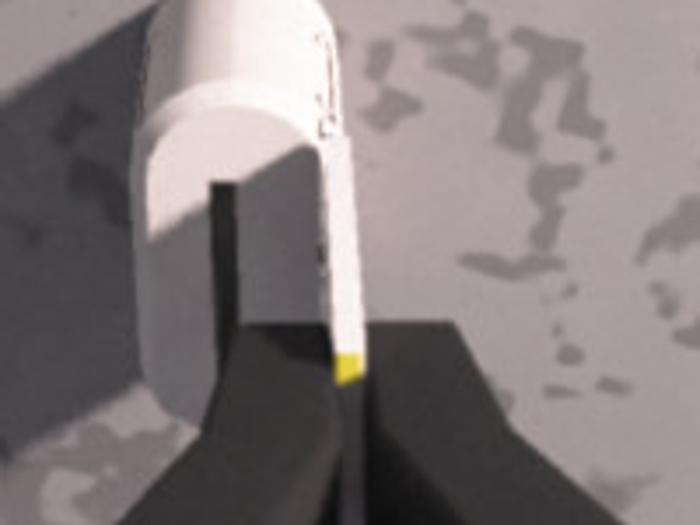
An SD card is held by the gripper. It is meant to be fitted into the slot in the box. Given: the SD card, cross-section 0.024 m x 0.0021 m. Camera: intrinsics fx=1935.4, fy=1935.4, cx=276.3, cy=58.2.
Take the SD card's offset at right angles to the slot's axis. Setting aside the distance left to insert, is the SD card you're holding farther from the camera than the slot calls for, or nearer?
Nearer
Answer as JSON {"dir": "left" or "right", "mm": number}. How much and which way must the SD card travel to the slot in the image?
{"dir": "left", "mm": 10.2}
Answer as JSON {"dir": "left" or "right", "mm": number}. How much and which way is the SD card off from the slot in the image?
{"dir": "right", "mm": 10.2}
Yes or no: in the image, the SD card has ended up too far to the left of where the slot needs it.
No
